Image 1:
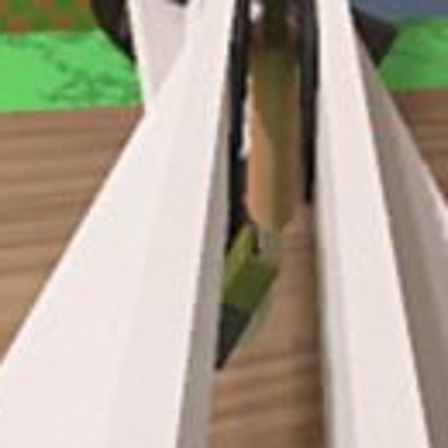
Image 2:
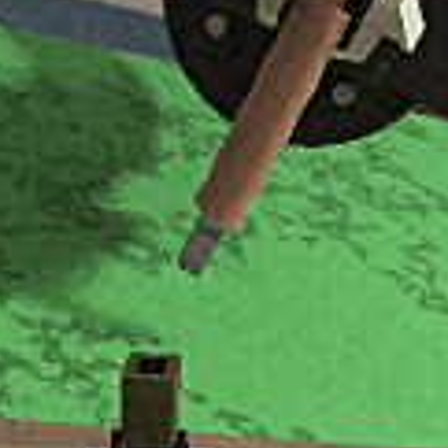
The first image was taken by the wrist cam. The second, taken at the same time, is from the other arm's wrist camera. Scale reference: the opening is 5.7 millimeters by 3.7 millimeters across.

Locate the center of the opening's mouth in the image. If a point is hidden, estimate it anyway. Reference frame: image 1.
(263, 246)

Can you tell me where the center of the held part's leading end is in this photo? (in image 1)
(270, 248)

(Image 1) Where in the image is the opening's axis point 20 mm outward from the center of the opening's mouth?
(317, 153)

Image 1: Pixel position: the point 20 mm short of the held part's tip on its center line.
(272, 136)

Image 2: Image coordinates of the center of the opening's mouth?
(151, 365)

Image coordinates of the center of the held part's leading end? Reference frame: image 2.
(188, 267)

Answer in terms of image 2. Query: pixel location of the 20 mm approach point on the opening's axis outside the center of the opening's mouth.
(151, 212)

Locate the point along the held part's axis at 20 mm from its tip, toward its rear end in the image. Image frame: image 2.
(257, 135)

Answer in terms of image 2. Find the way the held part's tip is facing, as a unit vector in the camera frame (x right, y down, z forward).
[-0.44, 0.82, 0.36]

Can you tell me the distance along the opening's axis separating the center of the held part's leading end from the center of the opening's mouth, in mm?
9.4

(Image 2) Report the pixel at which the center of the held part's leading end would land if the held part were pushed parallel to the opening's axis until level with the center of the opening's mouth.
(187, 331)

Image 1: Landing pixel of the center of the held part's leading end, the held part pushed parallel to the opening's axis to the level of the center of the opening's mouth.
(243, 295)

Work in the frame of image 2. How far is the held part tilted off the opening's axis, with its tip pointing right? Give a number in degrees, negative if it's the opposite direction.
-26

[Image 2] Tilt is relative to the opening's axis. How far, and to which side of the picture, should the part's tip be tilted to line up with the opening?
26° to the right

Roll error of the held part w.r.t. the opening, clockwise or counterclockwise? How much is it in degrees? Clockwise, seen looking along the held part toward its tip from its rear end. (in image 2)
Hard to tell from this view: somewhere between 23 degrees clockwise and 15 degrees counterclockwise. I'd look again from closer, or from another side.

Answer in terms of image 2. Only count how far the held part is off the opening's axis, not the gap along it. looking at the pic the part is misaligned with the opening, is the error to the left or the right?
to the right

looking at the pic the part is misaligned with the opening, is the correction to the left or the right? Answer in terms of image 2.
to the left

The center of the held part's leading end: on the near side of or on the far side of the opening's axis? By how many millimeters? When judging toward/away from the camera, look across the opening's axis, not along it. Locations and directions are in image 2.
13.2 mm to the far side

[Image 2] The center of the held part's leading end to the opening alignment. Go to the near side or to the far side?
near side
